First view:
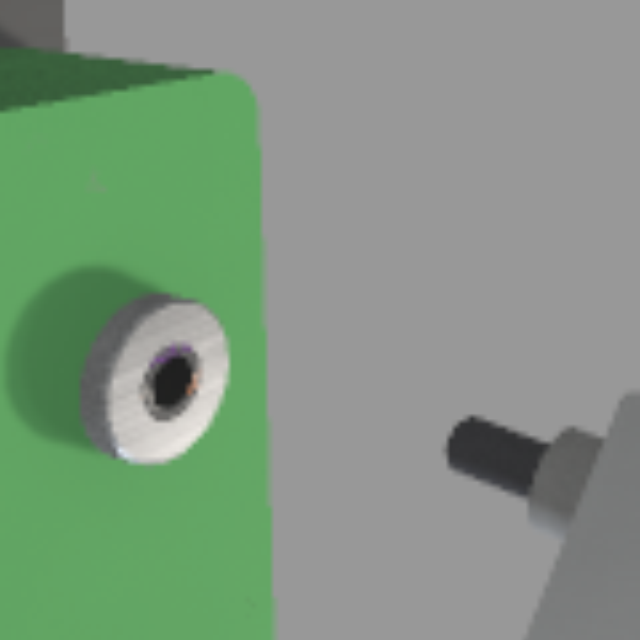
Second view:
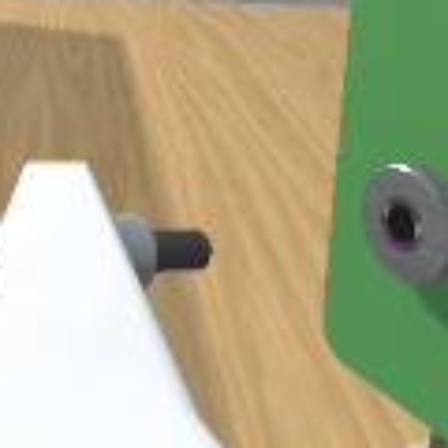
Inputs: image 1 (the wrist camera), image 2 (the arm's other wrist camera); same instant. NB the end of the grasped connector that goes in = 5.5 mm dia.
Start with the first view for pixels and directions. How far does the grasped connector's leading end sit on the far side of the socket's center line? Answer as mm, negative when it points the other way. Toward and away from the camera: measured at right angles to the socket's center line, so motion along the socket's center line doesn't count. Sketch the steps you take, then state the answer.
The first view: leading end at [457, 440], socket at [171, 382]
The second view: leading end at [203, 249], socket at [401, 224]
Let g be the gap along the axis, d the offset away from the first view's camera, and s the offset downward in the first view
s ≈ -1.3 mm
In the first view it looks 27.1 mm out along the axis: 0.75 g + 0.66 d = 27.1
In the second view it looks -1.4 mm across the axis (down is positive): -0.85 d - 0.53 s = -1.4
Solving: g = 34.0 mm, d = 2.5 mm
Final answer: 2.5

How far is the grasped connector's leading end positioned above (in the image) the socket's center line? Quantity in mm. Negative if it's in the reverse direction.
1.3

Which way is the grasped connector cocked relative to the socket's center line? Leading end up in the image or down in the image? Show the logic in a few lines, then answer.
Leading end at [457, 440]
10 mm back along its center line: [546, 474]
If it were straight, that would be at [547, 462]
The difference has a component of 12.1 px down in the image
At about 10.92 px/mm, that's 12.1 / 10.92 = 1.1 mm
Its back end leans asin(1.1 / 10) = 6° that way, so its leading end points up in the image
Final answer: Up

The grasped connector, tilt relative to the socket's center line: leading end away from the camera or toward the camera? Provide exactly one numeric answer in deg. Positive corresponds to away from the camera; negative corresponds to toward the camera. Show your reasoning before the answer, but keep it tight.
If it were straight, the grasped connector would be seen about 60° from end-on
It's seen about 64° from end-on
Its back end leans 64 - 60 = 4° away from the camera, so its leading end points toward the camera
Final answer: -4
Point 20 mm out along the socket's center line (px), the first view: [323, 420]
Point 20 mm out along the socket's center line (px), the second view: [296, 243]
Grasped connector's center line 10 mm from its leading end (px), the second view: [142, 251]
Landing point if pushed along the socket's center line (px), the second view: [387, 217]
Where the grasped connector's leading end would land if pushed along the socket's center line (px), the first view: [190, 373]
